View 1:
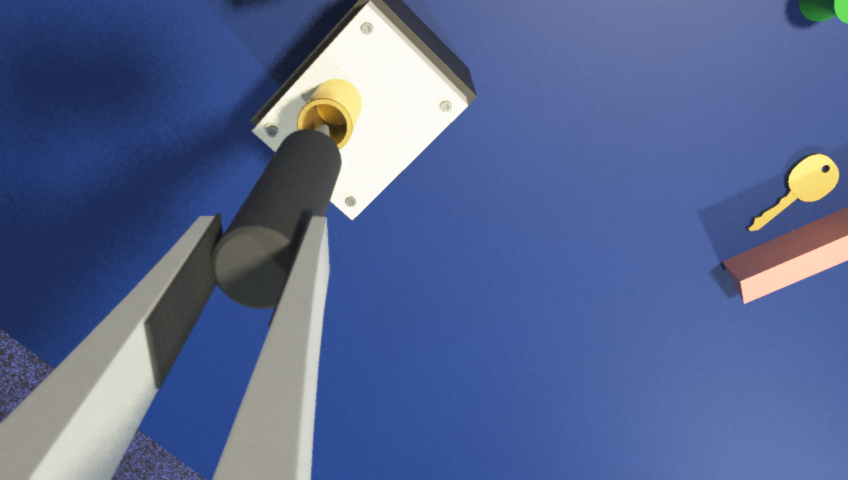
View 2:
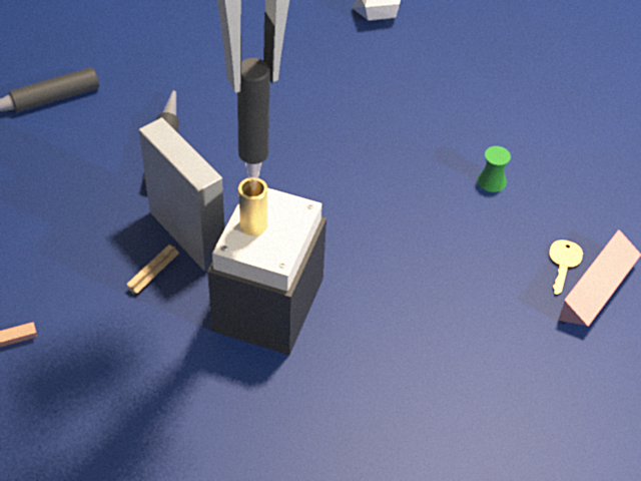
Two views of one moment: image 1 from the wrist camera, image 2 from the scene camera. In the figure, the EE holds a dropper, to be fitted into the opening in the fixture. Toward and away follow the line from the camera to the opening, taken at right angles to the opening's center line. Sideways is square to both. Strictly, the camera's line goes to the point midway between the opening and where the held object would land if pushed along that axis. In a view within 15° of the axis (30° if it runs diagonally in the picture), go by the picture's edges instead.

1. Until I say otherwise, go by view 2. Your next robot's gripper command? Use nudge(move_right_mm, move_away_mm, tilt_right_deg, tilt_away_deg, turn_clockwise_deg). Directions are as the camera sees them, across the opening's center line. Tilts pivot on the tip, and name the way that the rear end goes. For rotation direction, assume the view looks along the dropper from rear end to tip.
nudge(-0.3, 0.5, -1, 2, 0)
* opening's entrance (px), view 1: (324, 126)
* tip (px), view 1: (324, 128)
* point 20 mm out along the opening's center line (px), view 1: (315, 142)
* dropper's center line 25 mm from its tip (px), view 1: (313, 152)
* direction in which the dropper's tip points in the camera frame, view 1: [0.01, -0.41, 0.91]
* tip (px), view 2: (253, 188)
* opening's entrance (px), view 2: (252, 188)
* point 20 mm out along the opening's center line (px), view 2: (252, 165)
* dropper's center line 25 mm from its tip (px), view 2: (253, 160)
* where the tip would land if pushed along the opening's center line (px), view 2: (253, 188)
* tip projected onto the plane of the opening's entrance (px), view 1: (324, 128)
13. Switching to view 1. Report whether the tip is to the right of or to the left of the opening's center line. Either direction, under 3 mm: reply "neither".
neither
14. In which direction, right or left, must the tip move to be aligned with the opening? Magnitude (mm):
0.3 mm left
